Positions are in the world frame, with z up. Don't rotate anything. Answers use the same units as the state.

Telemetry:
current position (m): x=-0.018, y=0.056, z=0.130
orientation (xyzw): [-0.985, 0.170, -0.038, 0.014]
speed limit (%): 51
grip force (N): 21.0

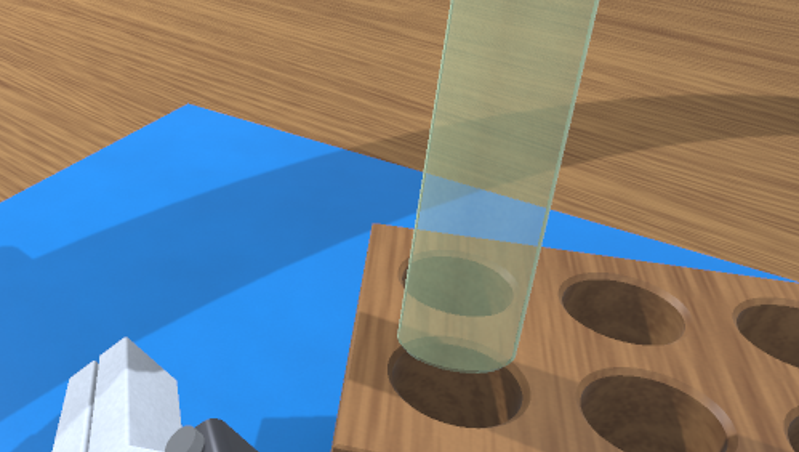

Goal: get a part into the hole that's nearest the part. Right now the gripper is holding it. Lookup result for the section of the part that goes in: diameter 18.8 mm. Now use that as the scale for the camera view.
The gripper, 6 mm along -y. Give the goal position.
x=-0.018, y=0.050, z=0.130
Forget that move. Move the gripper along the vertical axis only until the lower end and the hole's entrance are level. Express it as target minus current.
x=0.000, y=0.000, z=-0.005
